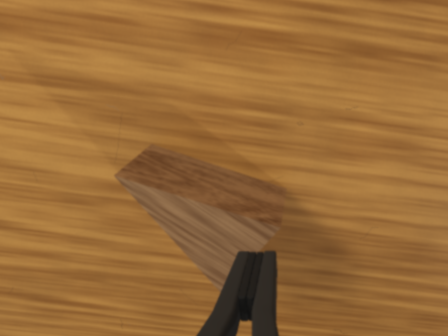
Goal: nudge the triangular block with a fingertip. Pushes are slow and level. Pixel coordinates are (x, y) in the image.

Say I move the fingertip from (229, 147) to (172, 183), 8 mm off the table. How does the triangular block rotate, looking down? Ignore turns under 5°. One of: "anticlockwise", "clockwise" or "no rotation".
anticlockwise
